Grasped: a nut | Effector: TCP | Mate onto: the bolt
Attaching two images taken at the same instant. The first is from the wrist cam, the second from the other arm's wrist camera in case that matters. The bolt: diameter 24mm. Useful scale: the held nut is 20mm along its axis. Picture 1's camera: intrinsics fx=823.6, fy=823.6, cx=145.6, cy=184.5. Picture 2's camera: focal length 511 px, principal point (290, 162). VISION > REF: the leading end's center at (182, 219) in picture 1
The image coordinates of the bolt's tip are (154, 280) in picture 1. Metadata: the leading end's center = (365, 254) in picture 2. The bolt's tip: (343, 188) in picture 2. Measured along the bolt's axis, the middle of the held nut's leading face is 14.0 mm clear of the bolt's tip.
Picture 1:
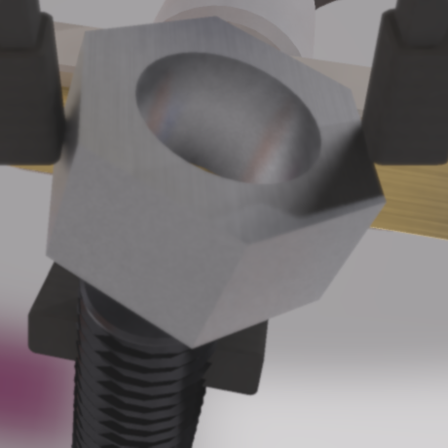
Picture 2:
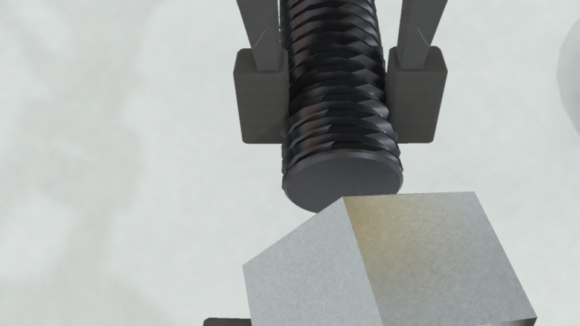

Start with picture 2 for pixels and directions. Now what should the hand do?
Tilt the nut's tail end 11 degrees to the left, pivoting on its leading end. Shift the nut 2.8 mm to the left. Then push it straight on.

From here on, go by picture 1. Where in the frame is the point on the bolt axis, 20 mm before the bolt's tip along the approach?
(166, 188)

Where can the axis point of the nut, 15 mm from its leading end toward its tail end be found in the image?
(216, 143)

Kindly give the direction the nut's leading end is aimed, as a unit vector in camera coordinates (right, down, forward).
[-0.27, 0.69, 0.67]

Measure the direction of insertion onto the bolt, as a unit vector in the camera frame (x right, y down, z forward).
[-0.08, 0.71, 0.70]

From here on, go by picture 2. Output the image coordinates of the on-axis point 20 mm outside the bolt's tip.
(352, 289)

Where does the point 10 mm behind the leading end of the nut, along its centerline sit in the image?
(382, 308)

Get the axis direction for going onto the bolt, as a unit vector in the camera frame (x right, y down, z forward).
[-0.02, -0.83, 0.55]

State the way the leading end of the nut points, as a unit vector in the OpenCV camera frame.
[-0.20, -0.79, 0.58]

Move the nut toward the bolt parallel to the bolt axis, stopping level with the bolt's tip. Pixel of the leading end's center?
(357, 186)

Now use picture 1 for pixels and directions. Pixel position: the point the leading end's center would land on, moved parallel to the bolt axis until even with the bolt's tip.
(172, 280)
